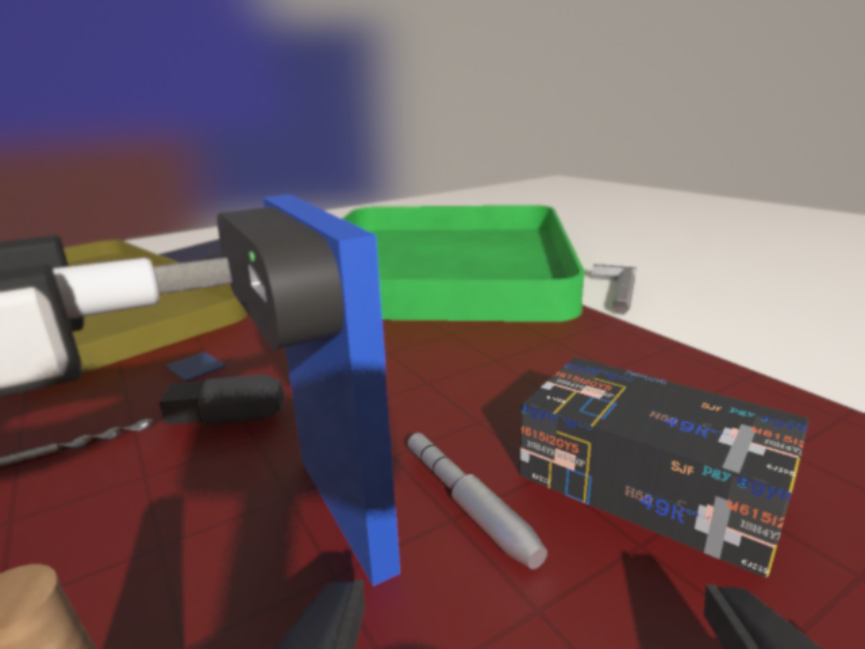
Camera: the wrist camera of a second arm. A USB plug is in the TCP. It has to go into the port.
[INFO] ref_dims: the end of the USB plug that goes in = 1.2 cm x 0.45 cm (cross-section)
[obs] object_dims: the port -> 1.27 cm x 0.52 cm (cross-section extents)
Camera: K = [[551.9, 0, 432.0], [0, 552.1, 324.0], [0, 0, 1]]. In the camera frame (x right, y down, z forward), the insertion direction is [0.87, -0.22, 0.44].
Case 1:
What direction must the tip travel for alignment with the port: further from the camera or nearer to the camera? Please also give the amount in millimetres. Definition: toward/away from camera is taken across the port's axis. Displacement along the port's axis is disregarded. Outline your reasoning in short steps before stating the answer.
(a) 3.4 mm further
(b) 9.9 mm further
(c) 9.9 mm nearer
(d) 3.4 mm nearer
Tip at (223, 272), port at (257, 282)
Gap along the axis ≈ 7.3 mm
Pushed straight in, it lands at (263, 265)
Its miss has a component of 9.5 px nearer to the camera
Scale that way ≈ 0.96 px/mm
Offset = 9.5 / 0.96 = 9.9 mm
Answer: b

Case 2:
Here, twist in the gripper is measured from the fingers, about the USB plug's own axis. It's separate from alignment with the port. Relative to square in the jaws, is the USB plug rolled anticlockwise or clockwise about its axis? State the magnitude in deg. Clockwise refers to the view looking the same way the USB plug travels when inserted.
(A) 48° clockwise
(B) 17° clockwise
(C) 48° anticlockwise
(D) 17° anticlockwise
D

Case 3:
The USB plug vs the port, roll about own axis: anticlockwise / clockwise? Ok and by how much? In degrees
anticlockwise, 17°

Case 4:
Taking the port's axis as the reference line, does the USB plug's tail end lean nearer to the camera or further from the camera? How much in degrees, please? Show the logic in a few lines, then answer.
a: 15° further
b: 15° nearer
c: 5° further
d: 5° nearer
If it were straight, the USB plug would be seen about 83° from end-on
It's seen about 78° from end-on
Its tail end leans 83 - 78 = 5° nearer to the camera, so its tip points further from the camera
Answer: d
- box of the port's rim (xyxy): [248, 262, 266, 302]
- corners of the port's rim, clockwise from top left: (248, 262), (262, 278), (266, 302), (252, 285)
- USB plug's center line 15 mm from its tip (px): (132, 284)
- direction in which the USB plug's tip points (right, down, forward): [0.83, -0.19, 0.52]
